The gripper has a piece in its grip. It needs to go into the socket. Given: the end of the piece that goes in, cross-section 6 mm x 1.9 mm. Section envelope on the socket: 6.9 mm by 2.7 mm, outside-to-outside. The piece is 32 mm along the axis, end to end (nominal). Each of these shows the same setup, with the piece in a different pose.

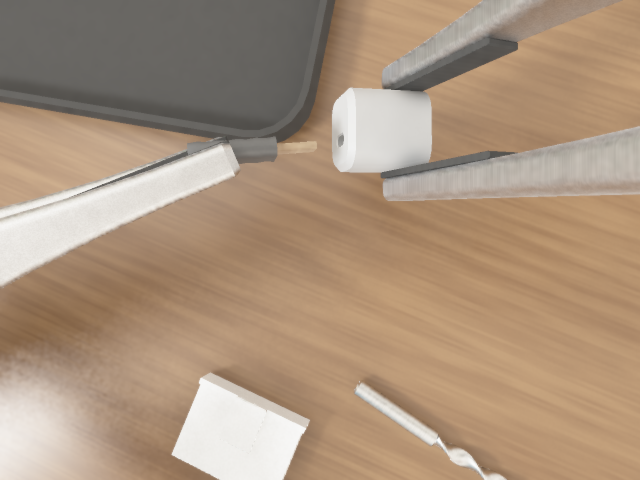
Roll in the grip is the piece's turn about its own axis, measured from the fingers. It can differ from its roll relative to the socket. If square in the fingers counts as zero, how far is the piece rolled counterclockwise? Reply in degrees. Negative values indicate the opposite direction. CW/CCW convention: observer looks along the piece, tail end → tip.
17

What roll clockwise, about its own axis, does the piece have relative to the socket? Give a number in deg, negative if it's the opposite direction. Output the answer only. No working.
-3

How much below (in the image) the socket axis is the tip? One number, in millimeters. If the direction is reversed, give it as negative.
2

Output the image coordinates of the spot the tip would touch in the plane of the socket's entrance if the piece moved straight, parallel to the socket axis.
[340, 147]

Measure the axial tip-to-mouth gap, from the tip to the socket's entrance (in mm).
7 mm

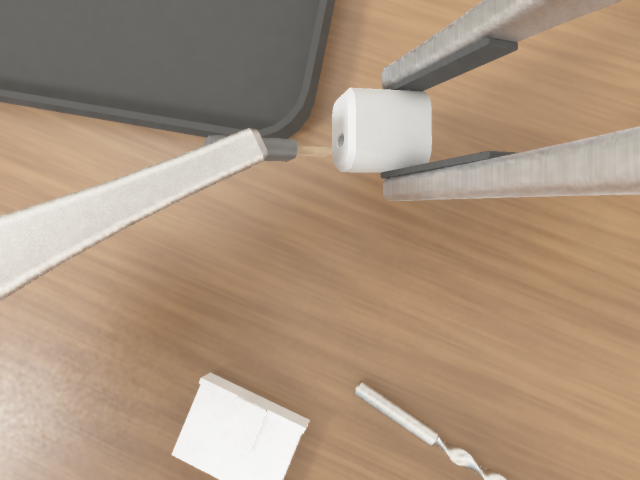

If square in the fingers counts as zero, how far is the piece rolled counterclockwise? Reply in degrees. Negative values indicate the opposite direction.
0

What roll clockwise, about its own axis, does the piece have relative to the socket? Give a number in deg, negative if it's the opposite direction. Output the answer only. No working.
0

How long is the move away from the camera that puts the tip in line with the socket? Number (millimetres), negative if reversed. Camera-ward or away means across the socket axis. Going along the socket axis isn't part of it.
-2

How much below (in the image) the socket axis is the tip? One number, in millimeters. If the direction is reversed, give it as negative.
3

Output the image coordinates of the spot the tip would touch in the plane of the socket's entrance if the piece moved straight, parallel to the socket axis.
[337, 152]

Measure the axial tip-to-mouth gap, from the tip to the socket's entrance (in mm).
3 mm

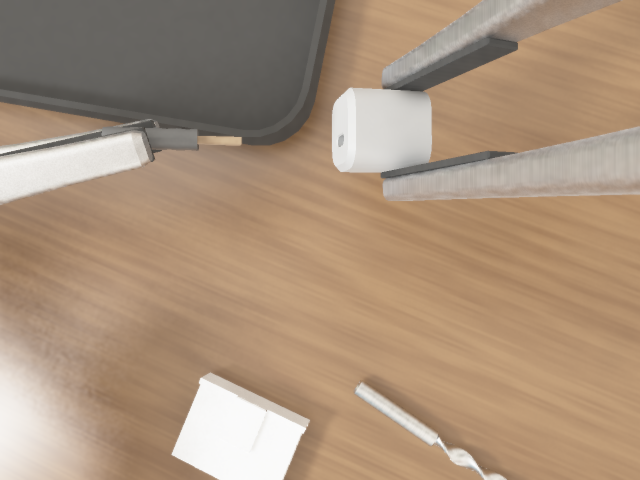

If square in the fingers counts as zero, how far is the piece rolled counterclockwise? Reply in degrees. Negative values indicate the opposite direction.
13

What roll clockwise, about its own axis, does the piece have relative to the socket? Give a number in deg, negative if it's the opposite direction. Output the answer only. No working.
6

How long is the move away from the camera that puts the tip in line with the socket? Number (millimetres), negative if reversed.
-1

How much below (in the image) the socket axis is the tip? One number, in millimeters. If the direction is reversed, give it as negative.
1

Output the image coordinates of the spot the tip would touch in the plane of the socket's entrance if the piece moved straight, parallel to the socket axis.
[338, 143]

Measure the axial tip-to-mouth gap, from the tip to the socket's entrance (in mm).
26 mm

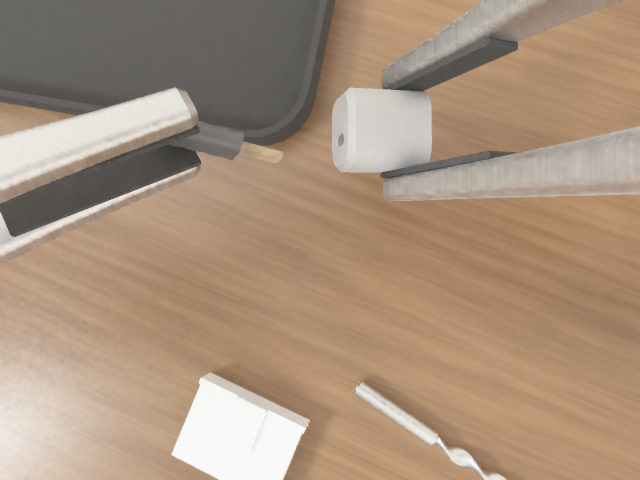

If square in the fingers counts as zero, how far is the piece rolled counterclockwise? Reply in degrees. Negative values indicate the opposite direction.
-13

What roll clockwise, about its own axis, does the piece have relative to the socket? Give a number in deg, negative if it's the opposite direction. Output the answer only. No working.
-7

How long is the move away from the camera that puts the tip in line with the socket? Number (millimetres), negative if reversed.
6

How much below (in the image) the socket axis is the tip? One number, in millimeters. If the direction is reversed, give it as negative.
5

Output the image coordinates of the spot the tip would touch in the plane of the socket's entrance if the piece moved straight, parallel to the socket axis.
[345, 159]

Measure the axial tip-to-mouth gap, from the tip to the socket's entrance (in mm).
17 mm

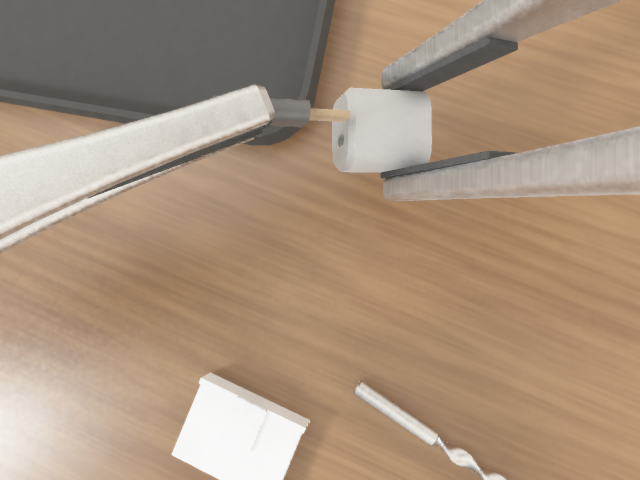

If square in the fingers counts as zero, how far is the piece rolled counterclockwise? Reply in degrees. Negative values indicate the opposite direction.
0

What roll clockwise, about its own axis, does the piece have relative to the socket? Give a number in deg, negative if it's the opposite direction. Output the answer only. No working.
0

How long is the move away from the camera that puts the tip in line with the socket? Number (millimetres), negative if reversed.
9

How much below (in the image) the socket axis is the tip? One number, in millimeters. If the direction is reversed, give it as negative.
-6

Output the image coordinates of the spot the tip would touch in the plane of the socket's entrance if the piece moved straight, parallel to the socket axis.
[350, 116]

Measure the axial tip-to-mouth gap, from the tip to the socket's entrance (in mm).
1 mm

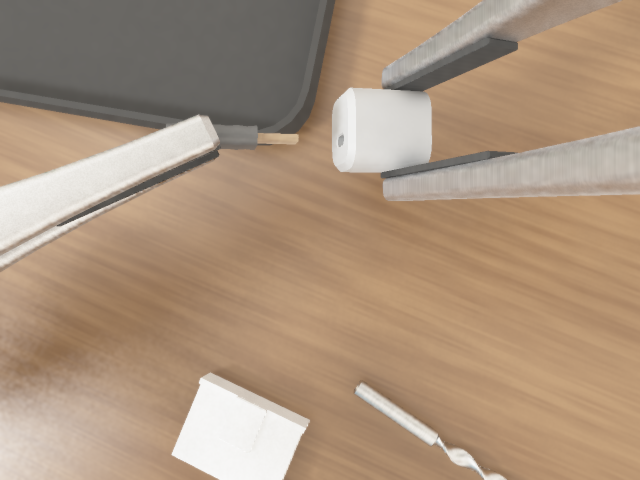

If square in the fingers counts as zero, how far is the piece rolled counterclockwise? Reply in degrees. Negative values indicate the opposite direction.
0

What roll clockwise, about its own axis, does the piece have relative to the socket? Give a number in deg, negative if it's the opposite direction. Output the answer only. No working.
0

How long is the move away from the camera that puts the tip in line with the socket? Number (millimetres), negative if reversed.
0

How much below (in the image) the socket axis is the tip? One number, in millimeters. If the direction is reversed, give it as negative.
0

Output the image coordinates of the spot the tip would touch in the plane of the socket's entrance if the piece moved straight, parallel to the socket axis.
[340, 140]

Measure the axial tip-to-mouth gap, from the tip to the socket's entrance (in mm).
12 mm
